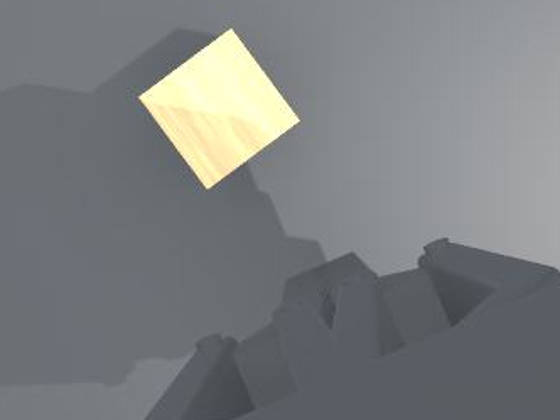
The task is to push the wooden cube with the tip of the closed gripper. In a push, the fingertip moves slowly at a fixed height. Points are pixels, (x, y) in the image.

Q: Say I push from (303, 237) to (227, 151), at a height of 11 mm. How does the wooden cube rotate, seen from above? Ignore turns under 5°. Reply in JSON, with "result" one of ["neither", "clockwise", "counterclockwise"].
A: {"result": "clockwise"}
